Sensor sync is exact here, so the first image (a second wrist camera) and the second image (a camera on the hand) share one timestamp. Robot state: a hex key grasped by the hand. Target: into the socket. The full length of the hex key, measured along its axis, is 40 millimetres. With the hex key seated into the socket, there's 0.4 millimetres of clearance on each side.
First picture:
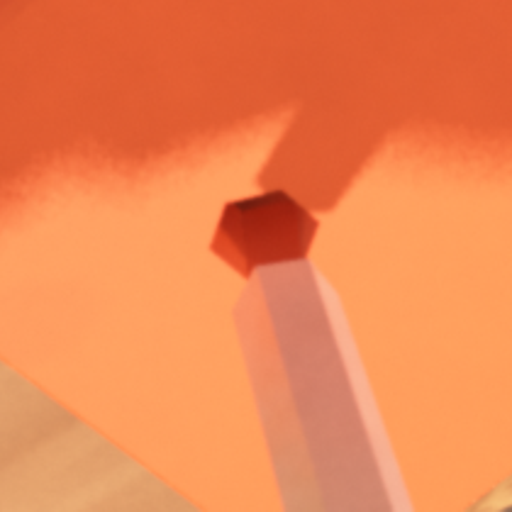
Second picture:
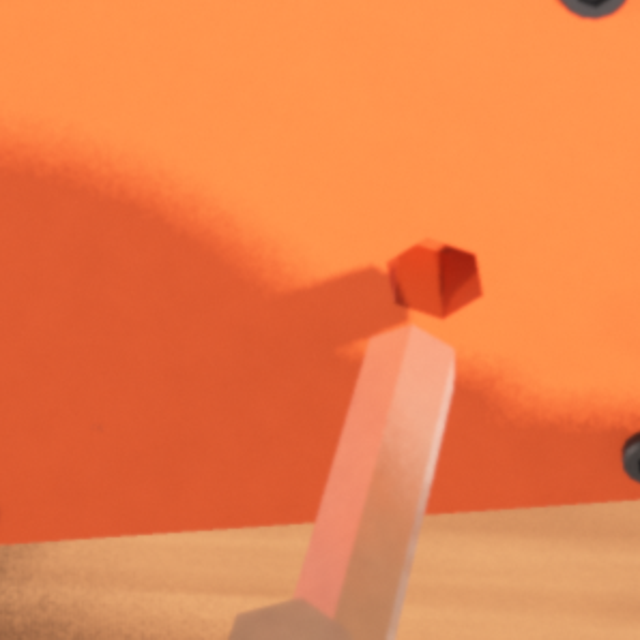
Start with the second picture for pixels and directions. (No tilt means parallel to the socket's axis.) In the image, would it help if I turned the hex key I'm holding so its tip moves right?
No

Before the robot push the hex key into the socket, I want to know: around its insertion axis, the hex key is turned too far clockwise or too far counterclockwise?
Too far clockwise

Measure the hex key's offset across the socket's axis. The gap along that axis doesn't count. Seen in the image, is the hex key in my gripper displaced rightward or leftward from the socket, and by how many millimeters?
Leftward, 1.2 mm

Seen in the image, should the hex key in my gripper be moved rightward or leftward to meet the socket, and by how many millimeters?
Rightward, 1.2 mm
